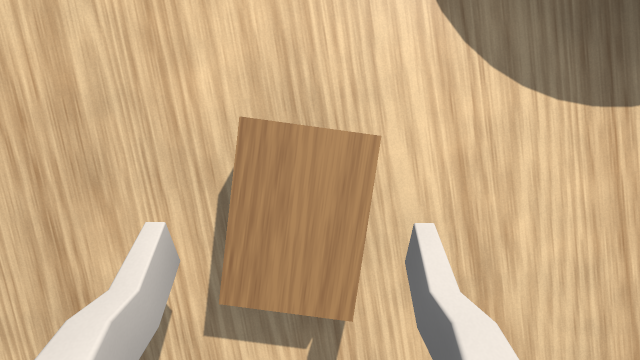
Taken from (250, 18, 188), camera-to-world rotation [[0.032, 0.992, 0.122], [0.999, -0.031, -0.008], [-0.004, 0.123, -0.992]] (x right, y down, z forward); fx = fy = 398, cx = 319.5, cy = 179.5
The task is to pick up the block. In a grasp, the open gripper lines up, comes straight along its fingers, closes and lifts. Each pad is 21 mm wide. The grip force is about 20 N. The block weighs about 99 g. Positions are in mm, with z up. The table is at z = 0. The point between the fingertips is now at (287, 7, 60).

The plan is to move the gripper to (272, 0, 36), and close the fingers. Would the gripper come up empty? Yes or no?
No

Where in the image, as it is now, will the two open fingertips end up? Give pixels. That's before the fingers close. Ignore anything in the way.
(177, 188) and (378, 189)

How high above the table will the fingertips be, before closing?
36 mm

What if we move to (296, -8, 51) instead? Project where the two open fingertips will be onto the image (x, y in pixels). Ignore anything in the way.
(143, 263) and (362, 264)
